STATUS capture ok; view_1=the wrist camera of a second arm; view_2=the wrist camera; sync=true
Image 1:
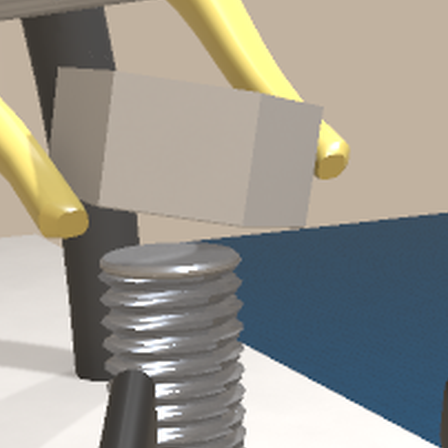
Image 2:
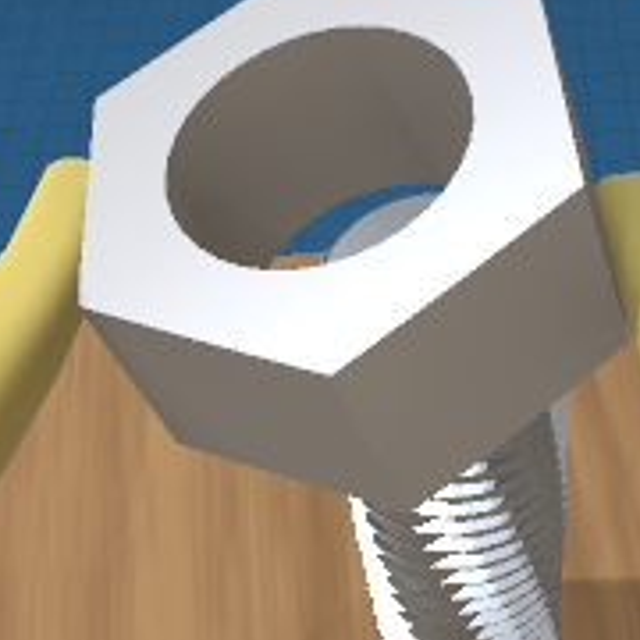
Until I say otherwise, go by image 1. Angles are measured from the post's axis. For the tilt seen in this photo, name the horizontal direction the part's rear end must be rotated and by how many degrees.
Left, 10°
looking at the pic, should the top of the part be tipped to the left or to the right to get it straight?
left
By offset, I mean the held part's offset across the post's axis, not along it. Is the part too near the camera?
No
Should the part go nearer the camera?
Yes
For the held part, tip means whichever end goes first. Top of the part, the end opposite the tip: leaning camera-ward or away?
Away
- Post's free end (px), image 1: [169, 254]
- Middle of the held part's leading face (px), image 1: [175, 209]
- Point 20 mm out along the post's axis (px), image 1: [163, 131]
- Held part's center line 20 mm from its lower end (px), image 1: [191, 89]
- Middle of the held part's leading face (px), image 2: [389, 294]
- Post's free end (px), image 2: [438, 281]
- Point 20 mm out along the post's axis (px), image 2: [423, 132]
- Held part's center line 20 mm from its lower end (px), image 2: [317, 143]
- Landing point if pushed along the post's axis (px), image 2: [394, 336]
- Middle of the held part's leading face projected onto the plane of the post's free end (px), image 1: [177, 246]
